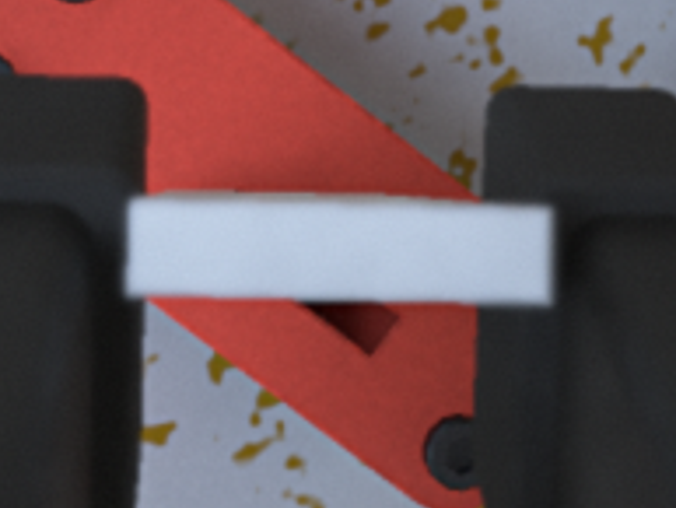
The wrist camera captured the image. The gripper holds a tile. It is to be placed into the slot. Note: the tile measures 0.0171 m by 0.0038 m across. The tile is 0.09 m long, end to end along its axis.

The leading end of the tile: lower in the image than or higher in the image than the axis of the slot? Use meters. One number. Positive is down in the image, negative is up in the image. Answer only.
-0.0056

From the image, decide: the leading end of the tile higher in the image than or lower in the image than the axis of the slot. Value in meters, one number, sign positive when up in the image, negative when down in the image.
0.0056

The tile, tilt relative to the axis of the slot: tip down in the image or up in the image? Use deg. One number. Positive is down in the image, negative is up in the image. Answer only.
8.0

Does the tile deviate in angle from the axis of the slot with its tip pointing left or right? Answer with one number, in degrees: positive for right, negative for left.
10.7

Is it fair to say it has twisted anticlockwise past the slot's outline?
Yes

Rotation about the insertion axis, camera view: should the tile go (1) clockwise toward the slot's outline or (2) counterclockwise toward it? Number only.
1

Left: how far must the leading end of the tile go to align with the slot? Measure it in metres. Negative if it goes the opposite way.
-0.0034
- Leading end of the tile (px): (275, 216)
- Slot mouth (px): (306, 276)
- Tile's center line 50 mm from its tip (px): (300, 229)
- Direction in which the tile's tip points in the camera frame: [-0.01, 0.18, 0.98]
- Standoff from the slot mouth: 0.0037 m
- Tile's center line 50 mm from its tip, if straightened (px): (460, 348)
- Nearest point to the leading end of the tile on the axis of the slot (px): (316, 284)
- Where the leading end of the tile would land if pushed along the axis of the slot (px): (265, 209)
